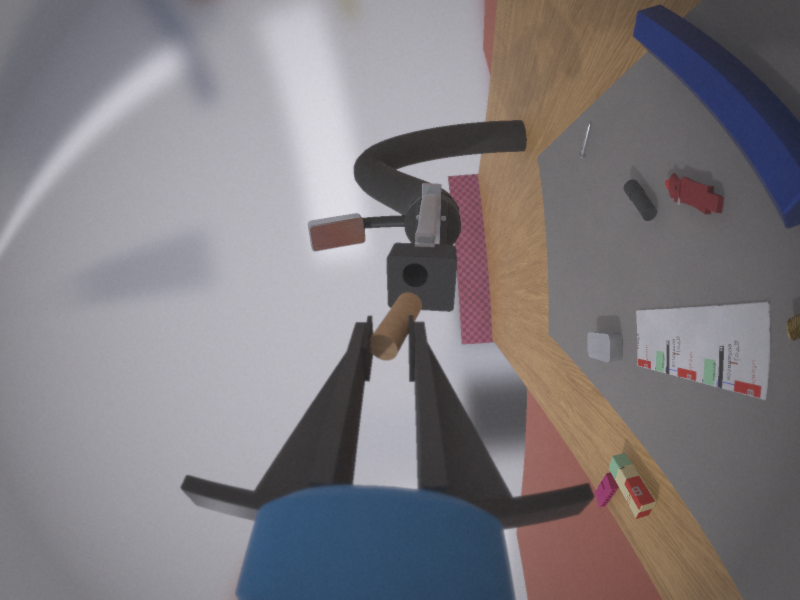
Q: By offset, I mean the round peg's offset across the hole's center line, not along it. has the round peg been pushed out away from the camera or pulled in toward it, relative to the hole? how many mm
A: pushed out away from the camera, 5.6 mm

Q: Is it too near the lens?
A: No

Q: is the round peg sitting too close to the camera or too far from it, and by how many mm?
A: too far from the camera, 5.6 mm

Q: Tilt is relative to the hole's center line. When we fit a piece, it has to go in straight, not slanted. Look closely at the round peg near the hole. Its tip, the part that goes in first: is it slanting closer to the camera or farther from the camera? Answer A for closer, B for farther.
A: A

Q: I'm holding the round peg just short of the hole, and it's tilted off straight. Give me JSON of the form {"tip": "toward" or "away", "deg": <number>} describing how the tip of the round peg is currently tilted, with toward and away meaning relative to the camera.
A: {"tip": "toward", "deg": 3}

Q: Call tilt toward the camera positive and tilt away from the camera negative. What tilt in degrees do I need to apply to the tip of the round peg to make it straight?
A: -3°

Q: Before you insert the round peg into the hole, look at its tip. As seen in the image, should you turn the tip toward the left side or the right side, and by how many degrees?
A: The left side, 10 degrees

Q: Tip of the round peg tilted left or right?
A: Right

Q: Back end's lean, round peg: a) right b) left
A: b
